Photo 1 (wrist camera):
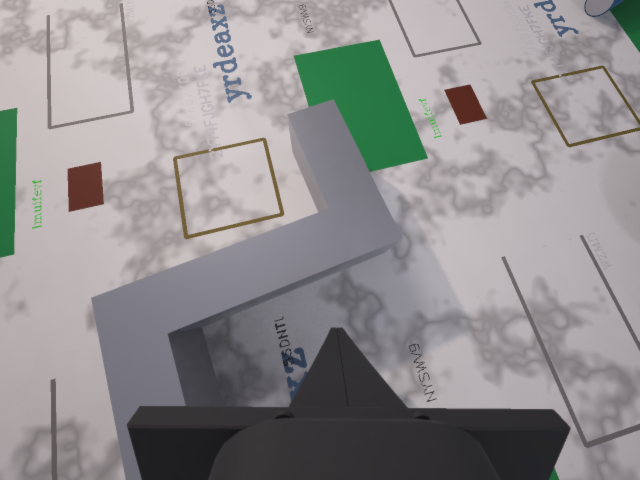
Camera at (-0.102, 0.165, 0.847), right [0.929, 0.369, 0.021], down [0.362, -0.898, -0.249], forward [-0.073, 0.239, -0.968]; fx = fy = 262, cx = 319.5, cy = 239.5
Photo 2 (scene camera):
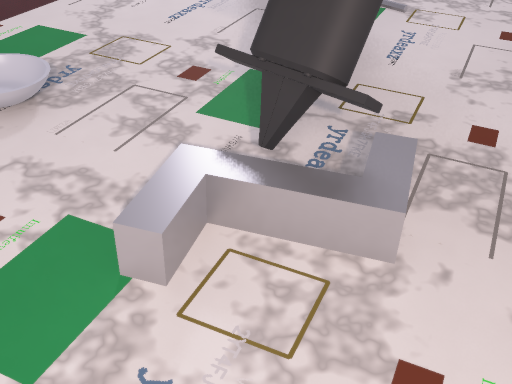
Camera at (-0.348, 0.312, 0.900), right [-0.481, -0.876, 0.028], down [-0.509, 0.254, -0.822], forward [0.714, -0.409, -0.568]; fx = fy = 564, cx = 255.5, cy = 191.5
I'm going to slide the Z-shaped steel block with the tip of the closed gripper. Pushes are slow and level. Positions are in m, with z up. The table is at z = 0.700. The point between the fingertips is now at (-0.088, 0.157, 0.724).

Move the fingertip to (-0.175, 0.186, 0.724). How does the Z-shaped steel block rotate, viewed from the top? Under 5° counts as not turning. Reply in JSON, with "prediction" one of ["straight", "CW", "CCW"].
{"prediction": "CCW"}
